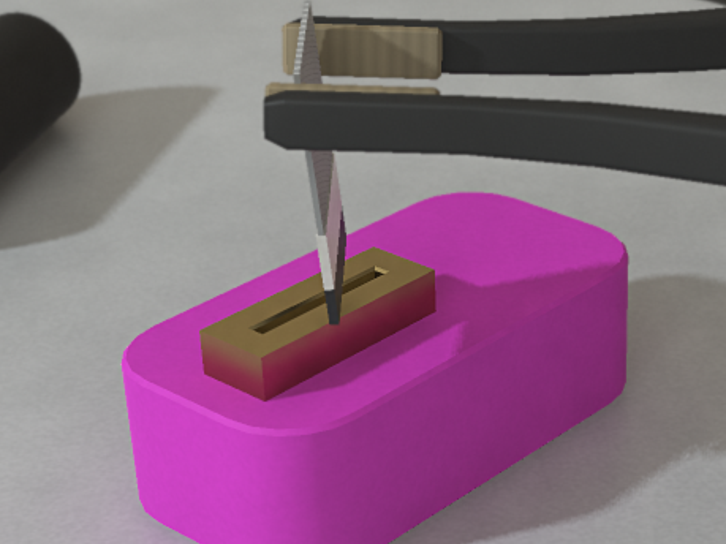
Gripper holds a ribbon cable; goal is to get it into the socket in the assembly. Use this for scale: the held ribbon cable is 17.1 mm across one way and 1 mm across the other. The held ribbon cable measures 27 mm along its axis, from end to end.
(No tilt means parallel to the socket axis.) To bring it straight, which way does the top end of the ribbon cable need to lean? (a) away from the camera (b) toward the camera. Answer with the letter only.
a

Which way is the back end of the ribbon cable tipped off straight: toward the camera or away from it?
The back end is tipped toward the camera.

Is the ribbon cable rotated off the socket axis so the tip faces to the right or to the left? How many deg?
Right, 4°

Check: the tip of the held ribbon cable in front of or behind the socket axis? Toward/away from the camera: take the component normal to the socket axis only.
In front

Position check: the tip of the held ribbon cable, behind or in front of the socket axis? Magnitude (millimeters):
In front, 2.5 mm

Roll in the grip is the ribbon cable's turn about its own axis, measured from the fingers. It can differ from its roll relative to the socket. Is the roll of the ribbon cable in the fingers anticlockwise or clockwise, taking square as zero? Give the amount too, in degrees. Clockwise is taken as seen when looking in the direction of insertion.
0°

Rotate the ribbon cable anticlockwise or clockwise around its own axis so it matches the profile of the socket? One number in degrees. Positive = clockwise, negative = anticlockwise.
42

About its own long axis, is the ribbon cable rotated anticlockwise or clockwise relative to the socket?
Anticlockwise

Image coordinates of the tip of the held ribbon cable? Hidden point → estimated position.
(338, 280)

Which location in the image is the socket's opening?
(320, 299)

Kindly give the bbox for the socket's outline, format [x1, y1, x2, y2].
[252, 267, 384, 332]

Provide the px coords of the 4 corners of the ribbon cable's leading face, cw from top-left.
(337, 238), (346, 237), (339, 324), (329, 325)

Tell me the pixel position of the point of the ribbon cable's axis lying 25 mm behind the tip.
(304, 51)

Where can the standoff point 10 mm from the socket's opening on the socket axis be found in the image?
(313, 210)

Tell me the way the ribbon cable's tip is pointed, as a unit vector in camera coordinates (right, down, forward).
[0.05, 0.81, 0.58]

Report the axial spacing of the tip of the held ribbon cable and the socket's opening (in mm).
3.3 mm

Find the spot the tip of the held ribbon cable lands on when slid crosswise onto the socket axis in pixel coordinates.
(318, 270)

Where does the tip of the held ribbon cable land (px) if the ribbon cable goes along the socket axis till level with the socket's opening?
(340, 308)
